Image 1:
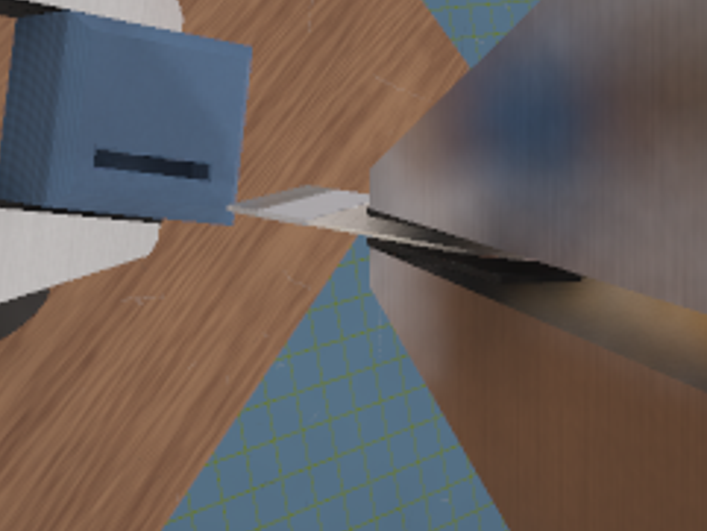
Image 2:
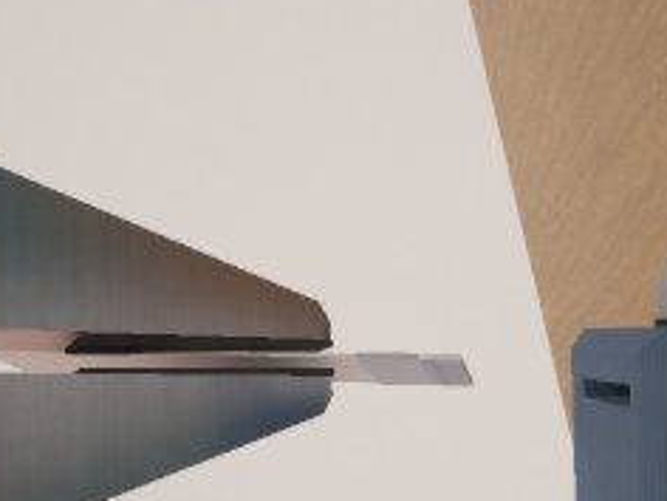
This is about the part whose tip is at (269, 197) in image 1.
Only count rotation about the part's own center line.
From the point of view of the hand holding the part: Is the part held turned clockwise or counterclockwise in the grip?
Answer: counterclockwise

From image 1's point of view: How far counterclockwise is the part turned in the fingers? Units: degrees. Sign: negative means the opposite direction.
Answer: +5.8

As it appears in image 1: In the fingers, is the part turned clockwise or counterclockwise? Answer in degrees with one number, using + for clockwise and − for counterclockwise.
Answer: -5.8

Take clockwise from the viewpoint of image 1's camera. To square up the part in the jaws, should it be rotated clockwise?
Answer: yes
